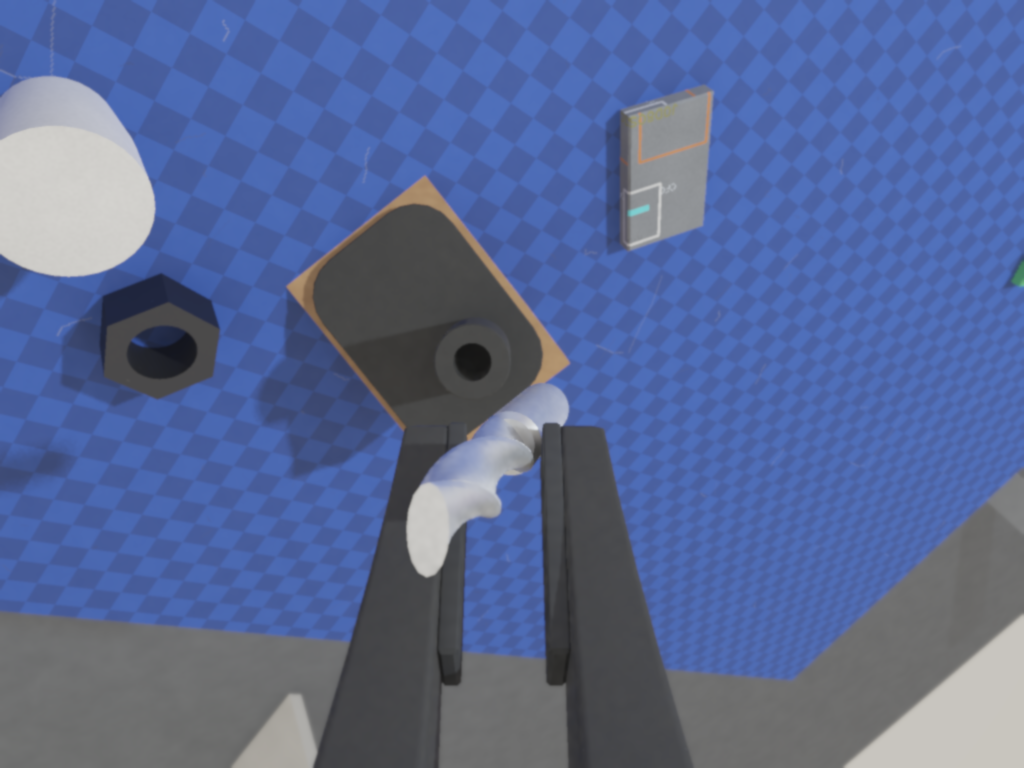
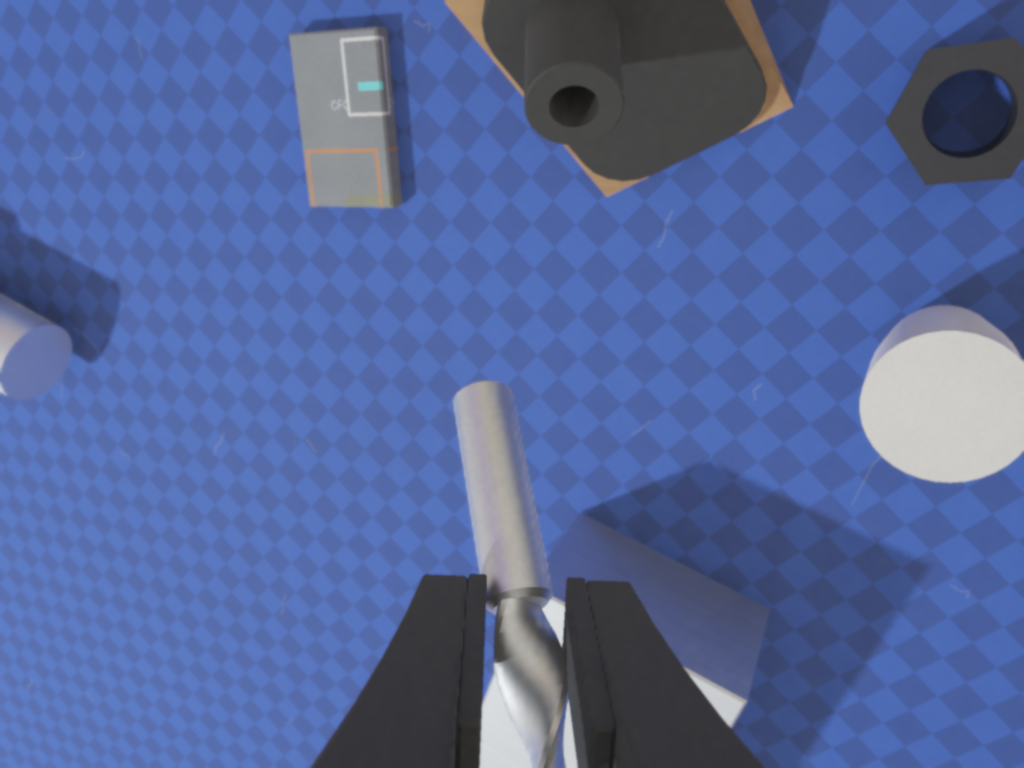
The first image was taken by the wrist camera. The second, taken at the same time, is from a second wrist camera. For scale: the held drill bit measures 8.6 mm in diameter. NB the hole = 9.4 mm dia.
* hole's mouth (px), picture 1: (472, 362)
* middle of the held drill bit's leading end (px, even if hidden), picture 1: (543, 407)
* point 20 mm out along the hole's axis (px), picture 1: (468, 372)
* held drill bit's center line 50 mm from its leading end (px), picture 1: (478, 476)
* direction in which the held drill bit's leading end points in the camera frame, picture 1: [0.18, -0.13, 0.98]
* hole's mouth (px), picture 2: (574, 106)
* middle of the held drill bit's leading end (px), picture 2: (482, 393)
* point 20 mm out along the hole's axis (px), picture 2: (576, 181)
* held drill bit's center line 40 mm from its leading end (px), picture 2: (532, 675)
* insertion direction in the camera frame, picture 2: [0.02, -0.82, 0.57]
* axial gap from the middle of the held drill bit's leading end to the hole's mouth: 64.9 mm
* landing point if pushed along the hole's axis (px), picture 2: (496, 101)
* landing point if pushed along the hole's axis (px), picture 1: (531, 363)

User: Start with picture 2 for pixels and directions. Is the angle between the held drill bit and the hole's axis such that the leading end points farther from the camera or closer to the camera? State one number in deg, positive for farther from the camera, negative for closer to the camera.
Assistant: -1.1

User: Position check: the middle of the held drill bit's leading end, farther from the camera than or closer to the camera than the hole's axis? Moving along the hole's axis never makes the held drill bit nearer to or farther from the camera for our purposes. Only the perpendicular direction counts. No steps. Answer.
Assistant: closer

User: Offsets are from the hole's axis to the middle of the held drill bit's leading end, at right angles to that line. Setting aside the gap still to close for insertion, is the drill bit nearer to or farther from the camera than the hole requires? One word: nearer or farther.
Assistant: nearer

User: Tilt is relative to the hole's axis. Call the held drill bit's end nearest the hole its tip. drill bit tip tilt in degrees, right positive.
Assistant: -10.8

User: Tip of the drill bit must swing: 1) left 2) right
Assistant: 2

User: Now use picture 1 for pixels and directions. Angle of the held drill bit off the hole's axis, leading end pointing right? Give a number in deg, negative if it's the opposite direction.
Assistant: 10.9
